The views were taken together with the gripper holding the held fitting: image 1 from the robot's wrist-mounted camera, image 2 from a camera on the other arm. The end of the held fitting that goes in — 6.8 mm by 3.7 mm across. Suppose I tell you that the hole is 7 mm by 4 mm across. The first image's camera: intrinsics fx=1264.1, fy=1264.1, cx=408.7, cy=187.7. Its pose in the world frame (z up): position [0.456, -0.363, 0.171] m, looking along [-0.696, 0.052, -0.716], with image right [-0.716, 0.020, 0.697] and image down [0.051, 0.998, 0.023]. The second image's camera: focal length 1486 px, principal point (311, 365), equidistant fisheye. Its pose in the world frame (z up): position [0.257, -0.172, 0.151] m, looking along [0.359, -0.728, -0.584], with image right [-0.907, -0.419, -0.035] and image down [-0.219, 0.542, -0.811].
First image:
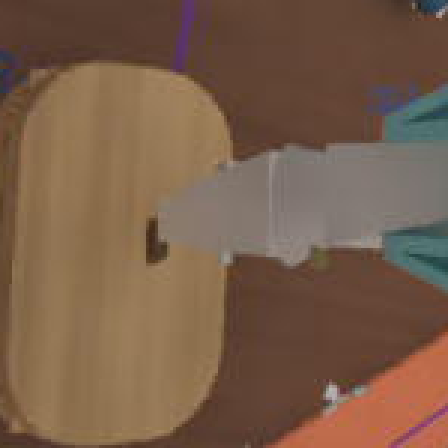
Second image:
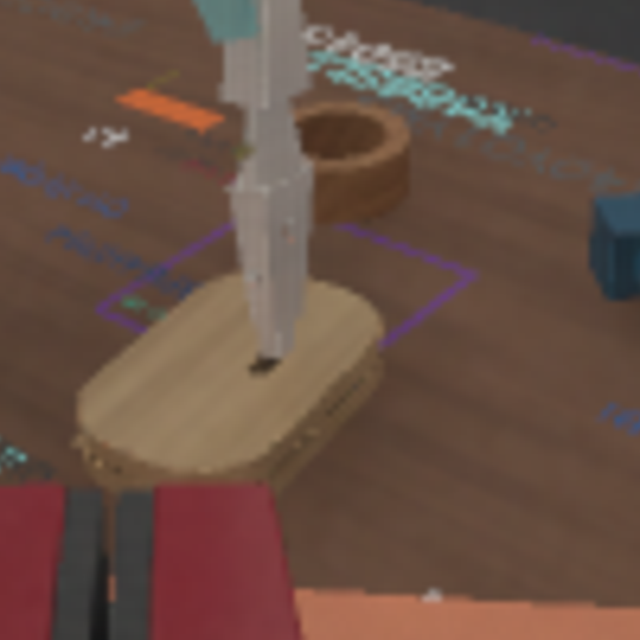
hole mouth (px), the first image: (159, 241)
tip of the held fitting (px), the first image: (169, 220)
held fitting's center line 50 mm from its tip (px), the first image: (383, 193)
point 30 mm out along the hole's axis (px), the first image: (285, 254)
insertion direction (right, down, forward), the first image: [-0.70, -0.02, 0.72]
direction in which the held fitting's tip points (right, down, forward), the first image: [-0.65, 0.09, 0.75]
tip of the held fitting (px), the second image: (279, 350)
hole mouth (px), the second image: (264, 362)
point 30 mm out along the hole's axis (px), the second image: (254, 203)
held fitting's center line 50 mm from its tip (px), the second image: (265, 57)
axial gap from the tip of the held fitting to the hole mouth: 0.8 mm
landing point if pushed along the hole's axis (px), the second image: (279, 354)
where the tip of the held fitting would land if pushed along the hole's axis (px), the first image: (166, 220)
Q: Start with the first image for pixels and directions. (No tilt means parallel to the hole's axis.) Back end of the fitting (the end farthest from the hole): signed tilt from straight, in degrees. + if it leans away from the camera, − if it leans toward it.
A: -4°
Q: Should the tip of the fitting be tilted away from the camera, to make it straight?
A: No
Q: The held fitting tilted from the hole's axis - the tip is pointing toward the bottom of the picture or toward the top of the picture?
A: down
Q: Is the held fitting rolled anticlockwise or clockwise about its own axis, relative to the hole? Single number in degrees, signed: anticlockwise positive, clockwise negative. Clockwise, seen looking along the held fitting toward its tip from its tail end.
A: -2
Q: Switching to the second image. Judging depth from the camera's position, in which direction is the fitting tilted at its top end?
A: Away from the camera's position
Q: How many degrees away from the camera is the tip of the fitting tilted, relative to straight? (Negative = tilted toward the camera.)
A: -7°
